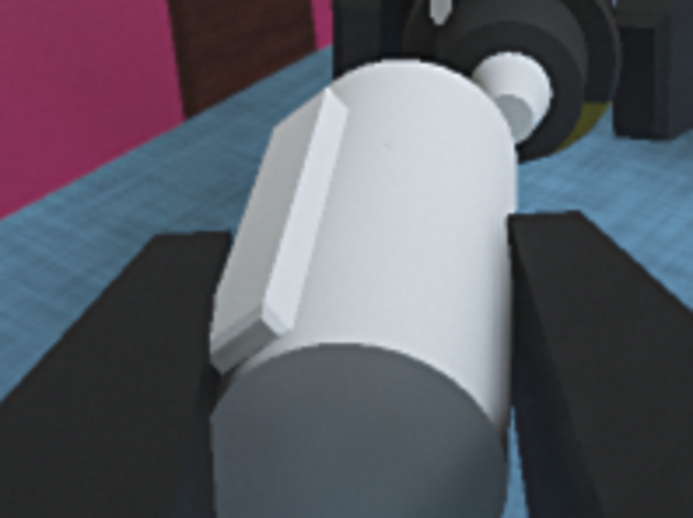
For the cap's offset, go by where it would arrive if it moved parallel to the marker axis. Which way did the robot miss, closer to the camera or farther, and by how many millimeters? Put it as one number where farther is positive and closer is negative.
+4.1 mm
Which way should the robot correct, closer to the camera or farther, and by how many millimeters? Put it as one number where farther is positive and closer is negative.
-4.1 mm
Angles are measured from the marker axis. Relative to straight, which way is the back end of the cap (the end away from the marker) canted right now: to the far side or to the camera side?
Far side
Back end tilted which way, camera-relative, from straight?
Away from the camera.
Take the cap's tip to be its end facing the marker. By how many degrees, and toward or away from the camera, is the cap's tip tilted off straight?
9 degrees, toward the camera.
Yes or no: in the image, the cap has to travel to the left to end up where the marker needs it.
No
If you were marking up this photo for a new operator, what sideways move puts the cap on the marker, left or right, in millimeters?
Right, 8.2 mm
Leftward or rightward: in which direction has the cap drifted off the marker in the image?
Leftward
